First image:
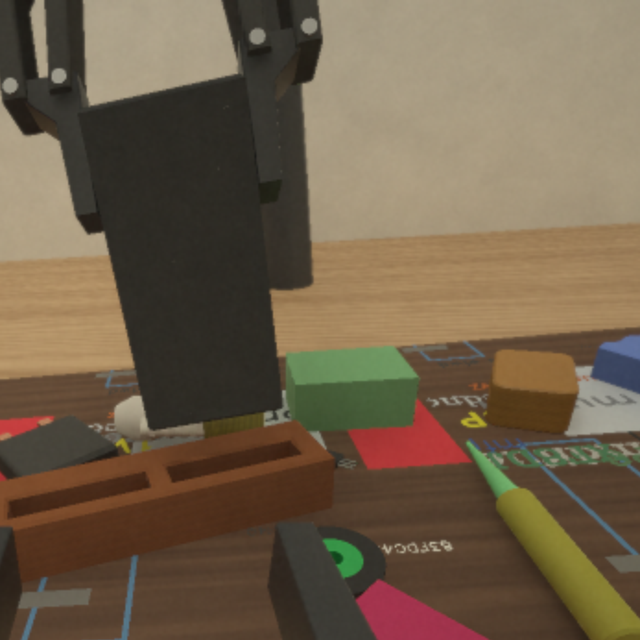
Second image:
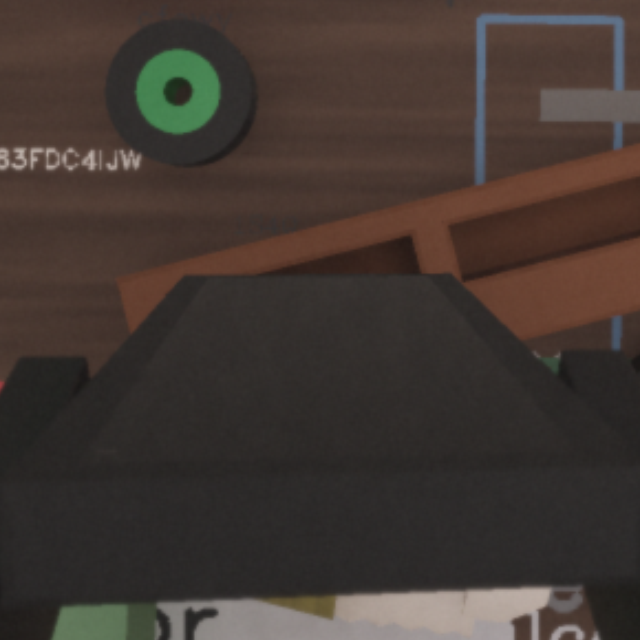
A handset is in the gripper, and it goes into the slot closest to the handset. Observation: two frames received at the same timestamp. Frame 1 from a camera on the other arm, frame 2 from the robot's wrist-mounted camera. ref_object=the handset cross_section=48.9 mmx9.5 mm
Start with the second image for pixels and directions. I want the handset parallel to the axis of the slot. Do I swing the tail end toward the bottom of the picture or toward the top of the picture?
Up
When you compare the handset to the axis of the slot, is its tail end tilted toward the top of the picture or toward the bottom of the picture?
Down
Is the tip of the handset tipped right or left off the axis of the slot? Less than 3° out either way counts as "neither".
Left
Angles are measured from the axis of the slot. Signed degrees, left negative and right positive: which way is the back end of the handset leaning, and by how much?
+5°
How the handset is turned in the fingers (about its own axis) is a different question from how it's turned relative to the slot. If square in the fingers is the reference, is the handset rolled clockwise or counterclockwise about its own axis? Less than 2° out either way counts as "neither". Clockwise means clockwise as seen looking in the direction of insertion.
neither
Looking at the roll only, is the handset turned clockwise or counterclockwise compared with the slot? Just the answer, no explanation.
Clockwise
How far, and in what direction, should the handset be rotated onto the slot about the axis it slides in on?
14 degrees counterclockwise
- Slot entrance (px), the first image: (234, 458)
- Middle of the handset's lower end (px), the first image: (215, 417)
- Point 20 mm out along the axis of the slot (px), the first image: (231, 411)
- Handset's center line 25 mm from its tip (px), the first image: (204, 350)
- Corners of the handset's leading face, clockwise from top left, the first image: (154, 424), (276, 403), (279, 409), (153, 430)
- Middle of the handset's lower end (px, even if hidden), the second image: (319, 298)
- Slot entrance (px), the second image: (297, 294)
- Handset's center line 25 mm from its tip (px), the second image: (321, 326)
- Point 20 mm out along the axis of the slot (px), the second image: (286, 302)
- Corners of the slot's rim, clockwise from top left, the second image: (168, 297), (411, 234), (426, 292), (183, 355)
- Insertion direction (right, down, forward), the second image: [0.00, 0.01, 1.00]
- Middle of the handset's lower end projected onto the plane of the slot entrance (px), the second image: (326, 291)
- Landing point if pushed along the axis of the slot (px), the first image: (218, 460)
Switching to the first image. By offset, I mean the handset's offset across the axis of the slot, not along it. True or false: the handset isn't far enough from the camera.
True
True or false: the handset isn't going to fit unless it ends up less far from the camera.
False
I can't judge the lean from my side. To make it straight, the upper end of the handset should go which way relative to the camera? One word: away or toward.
toward
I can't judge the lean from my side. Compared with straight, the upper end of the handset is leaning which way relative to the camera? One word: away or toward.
away
